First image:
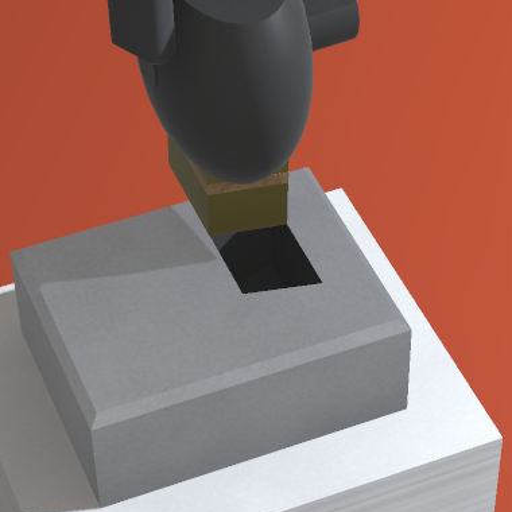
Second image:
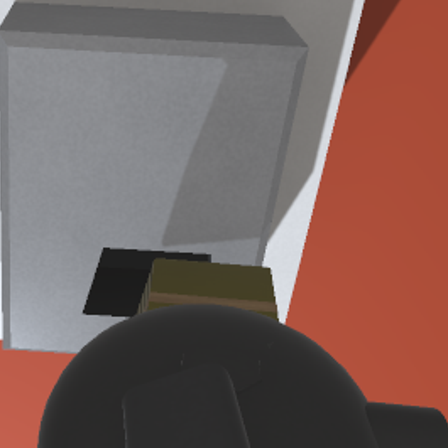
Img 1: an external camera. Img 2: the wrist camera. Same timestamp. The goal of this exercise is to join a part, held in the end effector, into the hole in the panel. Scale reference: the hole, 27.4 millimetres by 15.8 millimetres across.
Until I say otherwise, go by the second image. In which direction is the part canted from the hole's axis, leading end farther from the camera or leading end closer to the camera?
farther

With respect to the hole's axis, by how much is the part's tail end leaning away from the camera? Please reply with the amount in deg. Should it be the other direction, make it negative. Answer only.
-2

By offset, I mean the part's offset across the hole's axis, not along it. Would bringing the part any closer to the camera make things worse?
Yes

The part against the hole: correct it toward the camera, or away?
away

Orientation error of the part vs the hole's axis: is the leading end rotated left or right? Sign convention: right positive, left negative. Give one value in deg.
5

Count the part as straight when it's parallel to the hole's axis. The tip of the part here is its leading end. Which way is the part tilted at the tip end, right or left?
Right
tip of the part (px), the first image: (224, 191)
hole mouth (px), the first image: (259, 249)
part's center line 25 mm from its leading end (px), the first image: (222, 103)
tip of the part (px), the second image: (207, 297)
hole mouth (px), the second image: (152, 285)
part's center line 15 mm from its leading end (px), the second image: (207, 343)
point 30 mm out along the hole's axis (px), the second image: (159, 380)
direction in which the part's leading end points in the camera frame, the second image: [0.15, -0.54, 0.83]
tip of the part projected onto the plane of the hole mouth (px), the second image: (202, 272)
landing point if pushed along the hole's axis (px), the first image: (225, 224)

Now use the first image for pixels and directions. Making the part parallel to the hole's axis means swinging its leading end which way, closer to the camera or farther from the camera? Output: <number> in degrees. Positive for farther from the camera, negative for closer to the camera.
-6

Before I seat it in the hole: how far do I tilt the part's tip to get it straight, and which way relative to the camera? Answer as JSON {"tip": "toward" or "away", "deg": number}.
{"tip": "toward", "deg": 6}

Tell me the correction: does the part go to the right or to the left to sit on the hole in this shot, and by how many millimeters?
To the right, 7 millimeters

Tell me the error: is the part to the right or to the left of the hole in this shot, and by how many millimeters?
To the left, 7 millimeters
